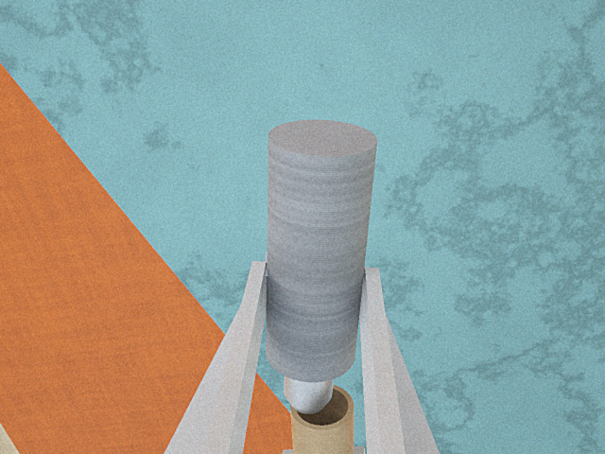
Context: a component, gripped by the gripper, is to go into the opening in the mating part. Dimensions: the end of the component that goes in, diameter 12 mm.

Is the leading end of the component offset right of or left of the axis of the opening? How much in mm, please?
Left, 4 mm
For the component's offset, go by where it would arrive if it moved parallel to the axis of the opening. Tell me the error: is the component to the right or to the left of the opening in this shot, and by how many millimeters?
To the left, 4 millimeters
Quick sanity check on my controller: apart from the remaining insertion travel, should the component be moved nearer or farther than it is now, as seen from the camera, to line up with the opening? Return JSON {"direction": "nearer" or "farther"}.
{"direction": "nearer"}
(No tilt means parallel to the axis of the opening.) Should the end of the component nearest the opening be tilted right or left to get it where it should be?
right
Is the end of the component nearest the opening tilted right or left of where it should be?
left
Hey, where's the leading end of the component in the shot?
(307, 400)
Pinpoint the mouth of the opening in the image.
(322, 405)
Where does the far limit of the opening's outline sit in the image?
(321, 386)
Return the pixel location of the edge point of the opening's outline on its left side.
(295, 406)
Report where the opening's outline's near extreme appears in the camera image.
(323, 425)
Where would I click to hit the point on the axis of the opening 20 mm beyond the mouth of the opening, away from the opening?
(320, 341)
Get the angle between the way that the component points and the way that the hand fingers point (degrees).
91°
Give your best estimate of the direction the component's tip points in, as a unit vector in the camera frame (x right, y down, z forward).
[-0.04, 0.88, 0.47]
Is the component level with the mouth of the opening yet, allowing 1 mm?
Yes
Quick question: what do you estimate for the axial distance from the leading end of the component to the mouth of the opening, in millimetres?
0 mm
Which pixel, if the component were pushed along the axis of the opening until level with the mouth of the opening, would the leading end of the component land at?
(307, 402)
